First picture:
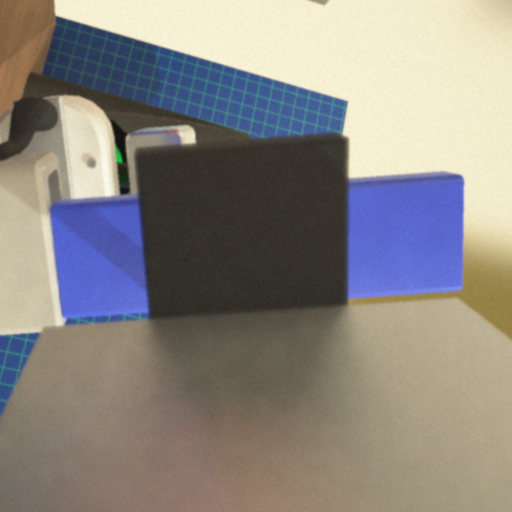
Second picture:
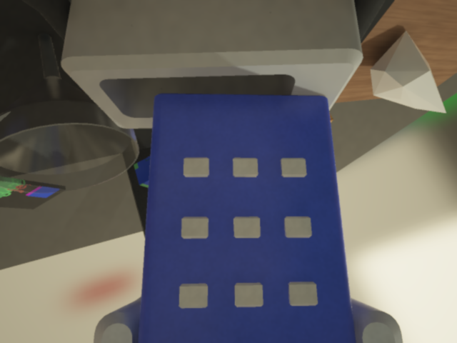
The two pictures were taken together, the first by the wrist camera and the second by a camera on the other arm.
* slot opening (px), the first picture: (59, 228)
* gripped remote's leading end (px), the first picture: (60, 258)
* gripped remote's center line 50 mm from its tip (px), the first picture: (203, 247)
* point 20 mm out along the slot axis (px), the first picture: (115, 224)
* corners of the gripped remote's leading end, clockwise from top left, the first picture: (49, 206), (58, 198), (70, 304), (62, 320)
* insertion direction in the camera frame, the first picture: [-1.00, 0.07, 0.02]
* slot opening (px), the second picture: (200, 99)
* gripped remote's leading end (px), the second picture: (239, 110)
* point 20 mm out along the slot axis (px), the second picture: (198, 184)
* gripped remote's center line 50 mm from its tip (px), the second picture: (245, 336)
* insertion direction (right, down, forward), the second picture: [-0.01, -0.96, 0.27]
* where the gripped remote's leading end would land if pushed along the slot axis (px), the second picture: (239, 110)
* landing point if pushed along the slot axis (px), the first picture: (60, 258)
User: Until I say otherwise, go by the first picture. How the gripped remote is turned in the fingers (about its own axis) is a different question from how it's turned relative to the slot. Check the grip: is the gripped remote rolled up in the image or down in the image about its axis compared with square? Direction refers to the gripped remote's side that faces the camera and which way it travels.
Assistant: up
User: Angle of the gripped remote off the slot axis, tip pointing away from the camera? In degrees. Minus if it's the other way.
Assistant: 0
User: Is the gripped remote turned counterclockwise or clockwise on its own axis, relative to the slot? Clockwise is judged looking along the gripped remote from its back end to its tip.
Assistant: clockwise
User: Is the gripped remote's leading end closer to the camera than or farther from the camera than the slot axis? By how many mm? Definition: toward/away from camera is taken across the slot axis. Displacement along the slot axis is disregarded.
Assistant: closer, 3 mm
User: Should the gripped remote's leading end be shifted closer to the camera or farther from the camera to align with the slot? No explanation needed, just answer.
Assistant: farther
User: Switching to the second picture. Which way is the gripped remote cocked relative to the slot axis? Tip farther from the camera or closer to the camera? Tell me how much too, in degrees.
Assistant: 0°
